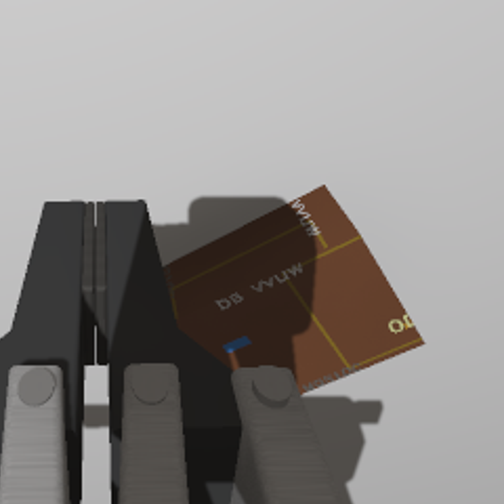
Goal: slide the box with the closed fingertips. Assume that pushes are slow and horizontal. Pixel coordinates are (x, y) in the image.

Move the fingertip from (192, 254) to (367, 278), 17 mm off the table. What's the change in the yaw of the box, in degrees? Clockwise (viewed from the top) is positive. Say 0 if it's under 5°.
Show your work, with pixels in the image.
In the image, it goes mostly right.
The center of mass is at (274, 309). Projected to the push's height, it's at (278, 317).
The push's line passes above the center of mass.
Pushing right, above the center of mass, turns it clockwise.
Answer: 37
